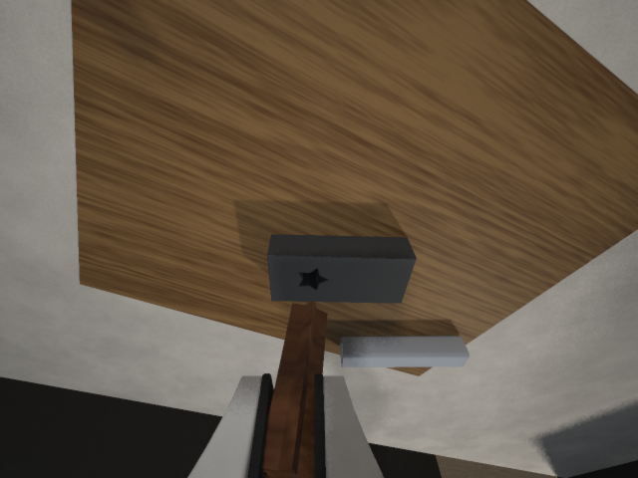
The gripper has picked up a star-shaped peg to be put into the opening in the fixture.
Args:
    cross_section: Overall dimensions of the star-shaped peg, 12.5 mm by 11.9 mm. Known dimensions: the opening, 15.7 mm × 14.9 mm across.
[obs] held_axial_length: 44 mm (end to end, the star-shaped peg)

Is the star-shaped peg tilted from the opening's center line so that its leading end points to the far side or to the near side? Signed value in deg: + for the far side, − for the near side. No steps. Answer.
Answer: 0.5
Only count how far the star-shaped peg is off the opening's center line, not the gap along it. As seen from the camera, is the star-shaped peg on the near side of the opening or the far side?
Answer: near
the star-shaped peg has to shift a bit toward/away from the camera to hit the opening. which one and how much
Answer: away, 23 mm
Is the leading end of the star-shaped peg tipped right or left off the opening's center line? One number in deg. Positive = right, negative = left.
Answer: 6.0
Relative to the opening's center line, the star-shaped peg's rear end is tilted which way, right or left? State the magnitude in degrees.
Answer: 6.0° left
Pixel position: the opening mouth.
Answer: (311, 279)
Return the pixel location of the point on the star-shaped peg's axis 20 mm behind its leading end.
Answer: (299, 368)
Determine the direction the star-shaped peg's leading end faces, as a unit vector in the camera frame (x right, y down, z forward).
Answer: [0.10, -0.60, 0.79]
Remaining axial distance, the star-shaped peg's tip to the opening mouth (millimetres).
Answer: 37 mm
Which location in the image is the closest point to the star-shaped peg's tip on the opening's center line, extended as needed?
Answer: (311, 349)
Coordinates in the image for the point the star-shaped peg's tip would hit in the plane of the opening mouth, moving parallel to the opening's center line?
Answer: (309, 243)
